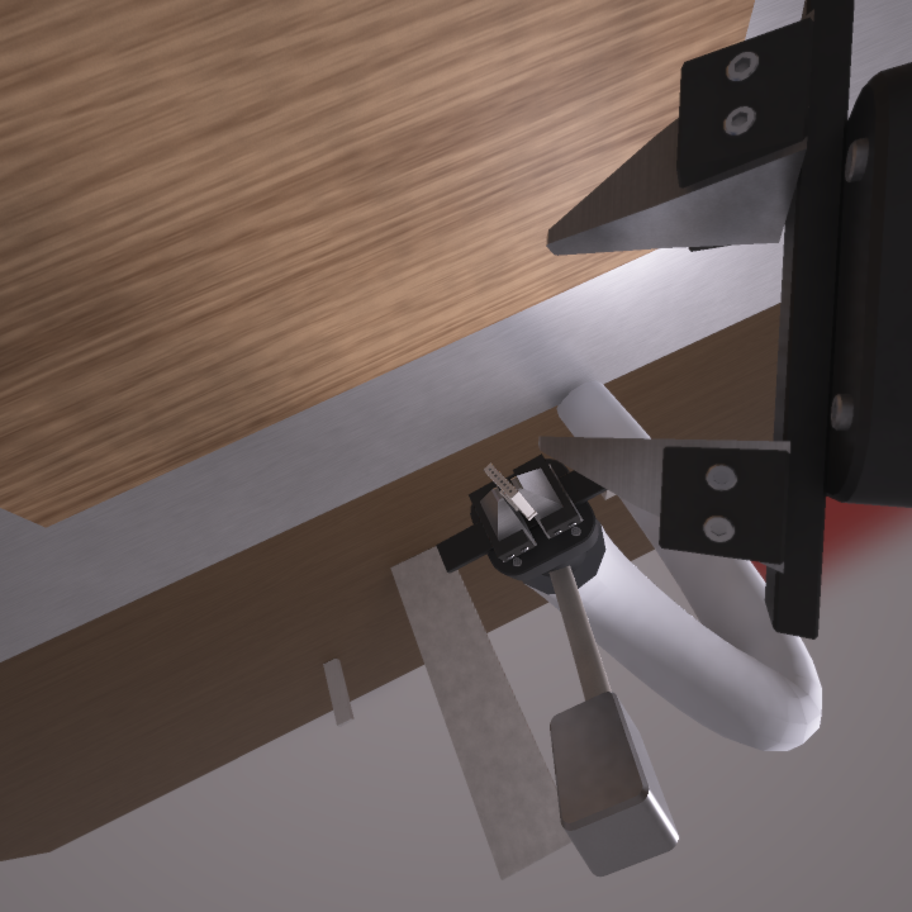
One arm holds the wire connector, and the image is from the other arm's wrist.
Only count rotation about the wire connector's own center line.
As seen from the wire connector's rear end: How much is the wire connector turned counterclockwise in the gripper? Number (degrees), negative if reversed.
-14.9
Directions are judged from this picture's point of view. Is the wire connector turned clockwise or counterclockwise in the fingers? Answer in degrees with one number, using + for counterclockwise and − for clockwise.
14.9
